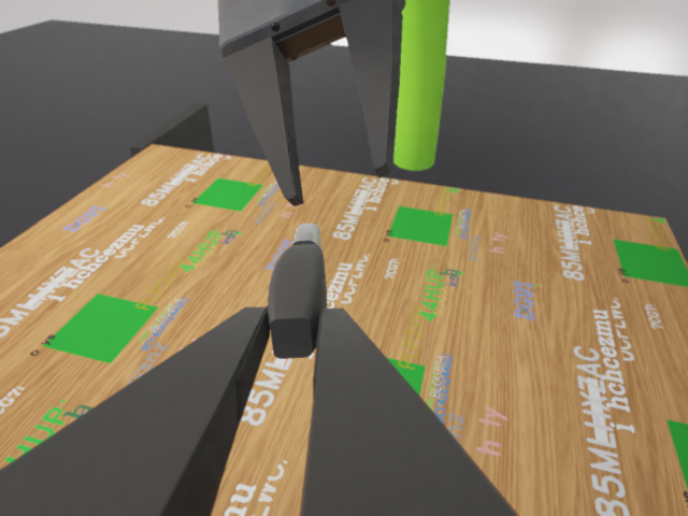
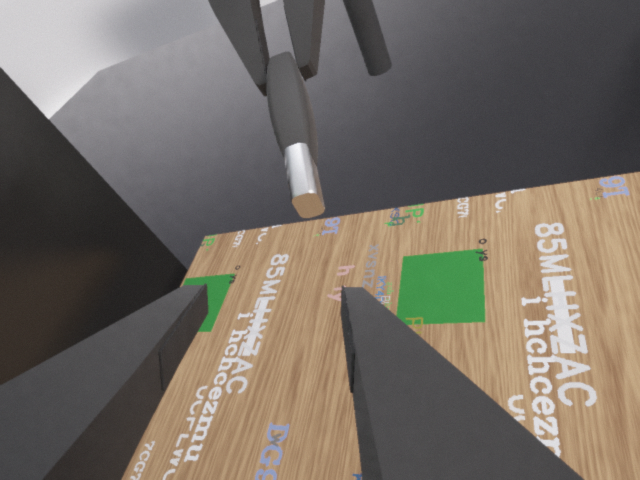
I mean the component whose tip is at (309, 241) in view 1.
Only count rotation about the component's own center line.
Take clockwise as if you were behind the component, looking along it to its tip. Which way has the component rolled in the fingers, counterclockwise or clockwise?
Counterclockwise
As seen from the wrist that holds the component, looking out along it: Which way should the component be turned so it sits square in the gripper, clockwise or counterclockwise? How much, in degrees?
5° clockwise
